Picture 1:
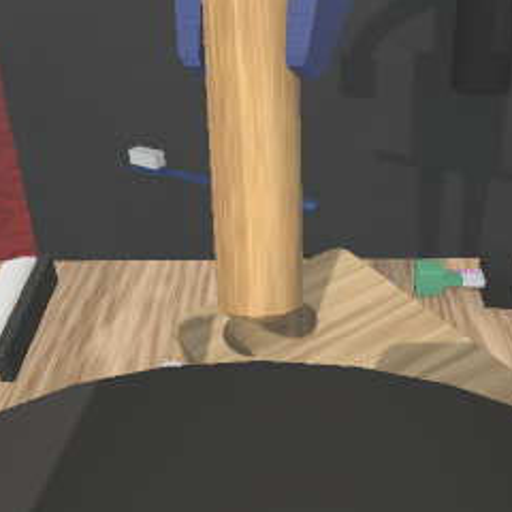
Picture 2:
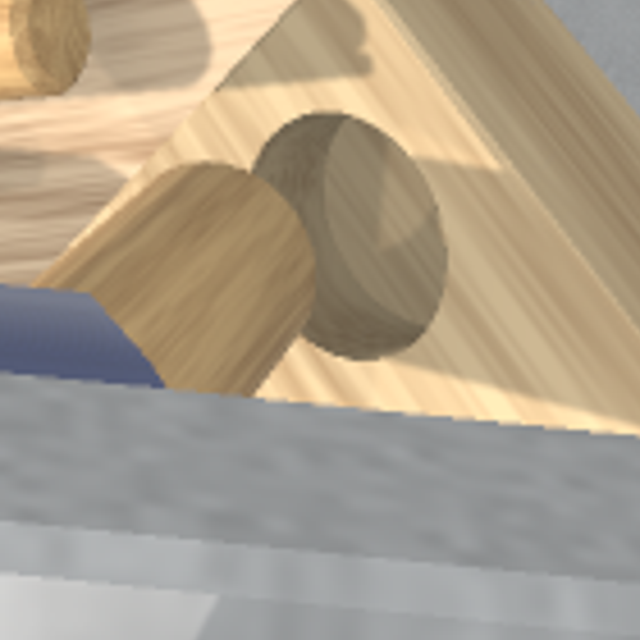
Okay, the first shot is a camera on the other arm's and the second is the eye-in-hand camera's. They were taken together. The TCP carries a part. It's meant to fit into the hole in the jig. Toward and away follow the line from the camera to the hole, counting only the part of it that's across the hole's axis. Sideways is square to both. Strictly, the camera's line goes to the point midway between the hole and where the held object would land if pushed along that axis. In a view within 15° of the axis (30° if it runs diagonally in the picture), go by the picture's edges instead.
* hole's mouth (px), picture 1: [270, 325]
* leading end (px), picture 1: [260, 311]
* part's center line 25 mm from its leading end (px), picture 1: [257, 202]
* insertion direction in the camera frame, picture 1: [0.14, 0.80, 0.58]
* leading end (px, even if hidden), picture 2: [222, 258]
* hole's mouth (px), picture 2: [341, 234]
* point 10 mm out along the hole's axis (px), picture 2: [282, 255]
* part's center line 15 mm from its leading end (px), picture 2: [174, 309]
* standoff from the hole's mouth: 10 mm
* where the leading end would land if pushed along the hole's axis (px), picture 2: [282, 237]
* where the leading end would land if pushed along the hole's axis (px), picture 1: [268, 344]

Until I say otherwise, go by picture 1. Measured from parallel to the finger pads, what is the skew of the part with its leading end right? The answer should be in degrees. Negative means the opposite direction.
0.0

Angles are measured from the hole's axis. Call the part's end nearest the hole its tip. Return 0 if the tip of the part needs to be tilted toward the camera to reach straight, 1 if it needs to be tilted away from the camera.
1

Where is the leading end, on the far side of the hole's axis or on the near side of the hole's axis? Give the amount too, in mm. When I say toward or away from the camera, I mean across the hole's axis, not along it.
7 mm to the near side

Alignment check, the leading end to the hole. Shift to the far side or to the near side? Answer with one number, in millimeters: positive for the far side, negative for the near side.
7

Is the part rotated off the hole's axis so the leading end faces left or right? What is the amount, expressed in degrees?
10.4° left

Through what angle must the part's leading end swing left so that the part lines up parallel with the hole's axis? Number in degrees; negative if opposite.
-10.4
